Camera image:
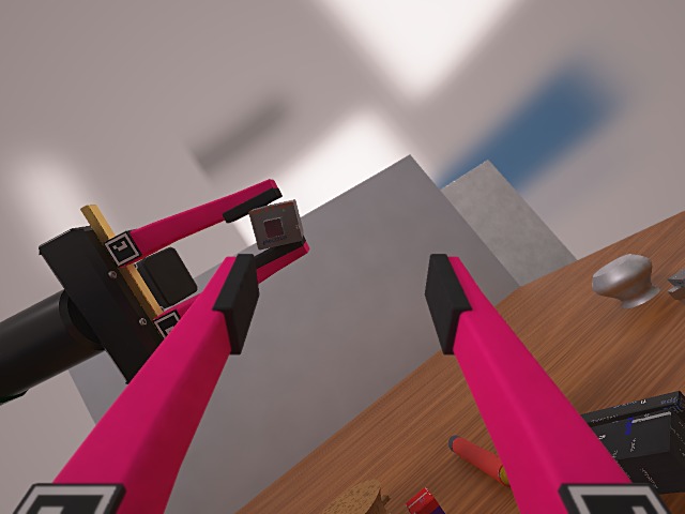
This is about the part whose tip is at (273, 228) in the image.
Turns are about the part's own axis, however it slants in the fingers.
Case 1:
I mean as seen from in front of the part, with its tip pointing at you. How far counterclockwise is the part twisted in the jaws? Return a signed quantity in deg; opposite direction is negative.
-14
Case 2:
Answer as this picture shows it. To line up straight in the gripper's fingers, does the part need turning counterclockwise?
Yes
